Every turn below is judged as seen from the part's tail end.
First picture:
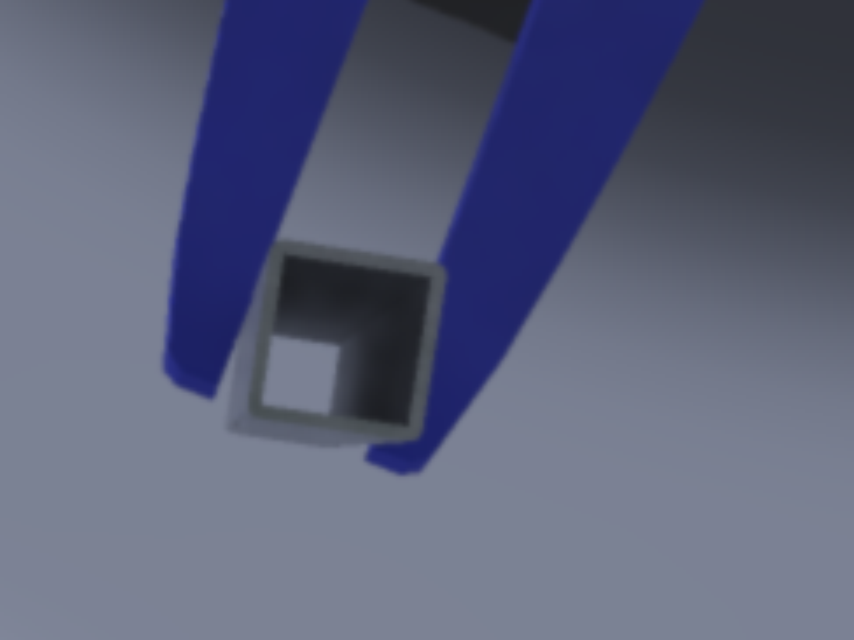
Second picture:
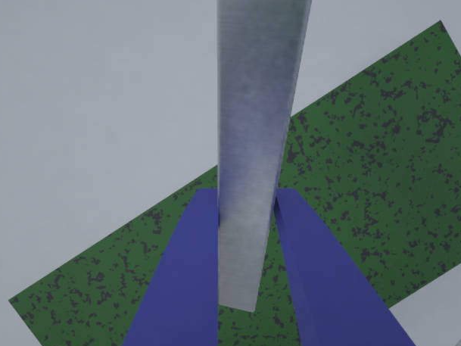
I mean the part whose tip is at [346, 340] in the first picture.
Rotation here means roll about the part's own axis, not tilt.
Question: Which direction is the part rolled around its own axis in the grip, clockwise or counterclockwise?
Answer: clockwise
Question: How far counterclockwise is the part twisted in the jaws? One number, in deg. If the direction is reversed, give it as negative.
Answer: -13
